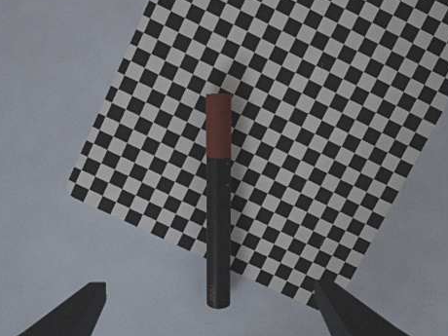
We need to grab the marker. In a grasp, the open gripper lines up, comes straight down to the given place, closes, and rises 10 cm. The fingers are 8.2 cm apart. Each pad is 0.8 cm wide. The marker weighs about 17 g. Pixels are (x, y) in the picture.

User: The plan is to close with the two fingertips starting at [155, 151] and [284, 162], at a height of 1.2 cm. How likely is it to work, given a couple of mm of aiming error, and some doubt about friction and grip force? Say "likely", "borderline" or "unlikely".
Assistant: borderline
